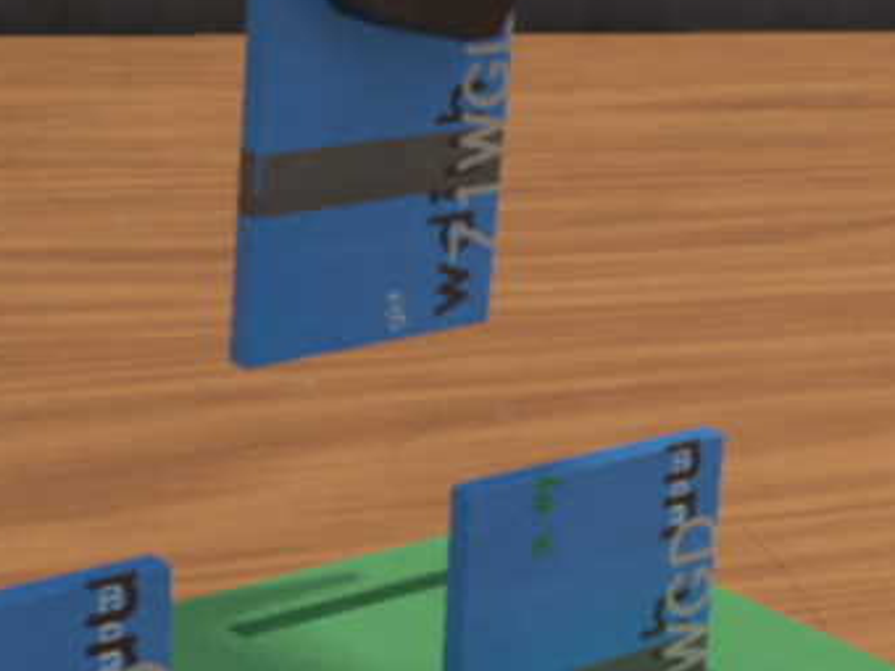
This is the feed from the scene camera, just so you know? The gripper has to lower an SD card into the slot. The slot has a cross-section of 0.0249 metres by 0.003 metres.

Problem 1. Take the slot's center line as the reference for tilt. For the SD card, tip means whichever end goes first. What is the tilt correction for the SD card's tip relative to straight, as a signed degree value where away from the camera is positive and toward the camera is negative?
-2°
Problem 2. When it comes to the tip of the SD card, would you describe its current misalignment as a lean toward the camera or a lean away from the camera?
Away
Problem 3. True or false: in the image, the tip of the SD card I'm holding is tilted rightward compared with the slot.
False
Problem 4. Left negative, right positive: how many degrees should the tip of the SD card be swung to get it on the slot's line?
2°
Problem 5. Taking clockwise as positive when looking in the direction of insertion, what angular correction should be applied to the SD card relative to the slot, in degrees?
3°
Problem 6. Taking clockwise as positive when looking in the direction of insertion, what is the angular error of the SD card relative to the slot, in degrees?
-3°
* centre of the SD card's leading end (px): [363, 342]
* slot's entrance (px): [366, 595]
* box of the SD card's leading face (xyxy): [228, 315, 487, 371]
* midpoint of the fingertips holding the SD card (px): [376, 19]
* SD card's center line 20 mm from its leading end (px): [380, 90]
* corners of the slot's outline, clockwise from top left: [223, 623], [475, 558], [498, 569], [245, 635]
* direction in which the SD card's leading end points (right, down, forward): [-0.10, 0.95, 0.30]
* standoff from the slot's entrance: 21 mm
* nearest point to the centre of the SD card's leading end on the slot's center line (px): [376, 343]
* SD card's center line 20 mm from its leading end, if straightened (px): [373, 88]
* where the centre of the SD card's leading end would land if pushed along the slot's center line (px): [353, 594]
